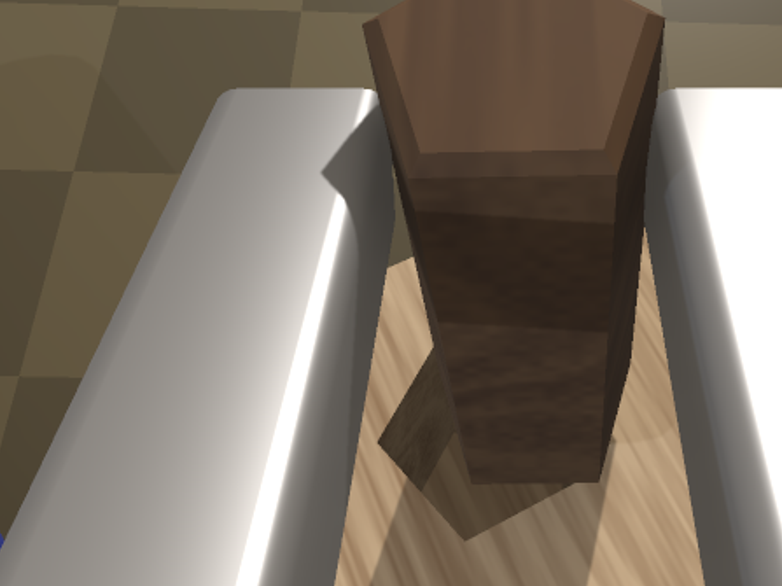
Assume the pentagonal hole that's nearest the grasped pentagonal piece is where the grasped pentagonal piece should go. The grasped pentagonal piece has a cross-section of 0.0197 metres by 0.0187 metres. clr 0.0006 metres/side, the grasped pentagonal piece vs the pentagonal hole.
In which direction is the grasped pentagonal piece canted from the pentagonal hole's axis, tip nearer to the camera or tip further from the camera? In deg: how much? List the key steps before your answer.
If it were straight, the grasped pentagonal piece would be seen about 22° from end-on
It's seen about 21° from end-on
Its rear end leans 22 - 21 = 1° nearer to the camera, so its tip points further from the camera
Answer: further, 1°
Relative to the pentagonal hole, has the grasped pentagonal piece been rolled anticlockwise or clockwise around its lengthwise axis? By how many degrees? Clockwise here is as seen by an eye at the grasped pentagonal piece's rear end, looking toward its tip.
clockwise, 27°
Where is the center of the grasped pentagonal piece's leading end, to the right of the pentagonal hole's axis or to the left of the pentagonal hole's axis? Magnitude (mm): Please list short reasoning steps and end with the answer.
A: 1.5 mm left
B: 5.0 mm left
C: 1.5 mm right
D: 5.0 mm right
Tip at [534, 399], pentagonal hole at [486, 425]
Gap along the axis ≈ 2.6 mm
Pushed straight in, it lands at [534, 409]
Its miss has a component of 48.7 px to the right
Scale that way ≈ 9.8 px/mm
Offset = 48.7 / 9.8 = 5.0 mm
Answer: D
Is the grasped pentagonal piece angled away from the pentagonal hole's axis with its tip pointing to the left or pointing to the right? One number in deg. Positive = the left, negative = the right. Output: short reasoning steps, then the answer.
Tip at [534, 399]
50 mm back along its center line: [516, 123]
If it were straight, that would be at [539, 111]
The difference has a component of 23.1 px to the left
At about 14.72 px/mm, that's 23.1 / 14.72 = 1.6 mm
Its rear end leans asin(1.6 / 50) = 2° that way, so its tip points to the right
Answer: -2
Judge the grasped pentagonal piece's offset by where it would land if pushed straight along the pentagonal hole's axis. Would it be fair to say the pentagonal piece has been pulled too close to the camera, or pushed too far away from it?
pushed
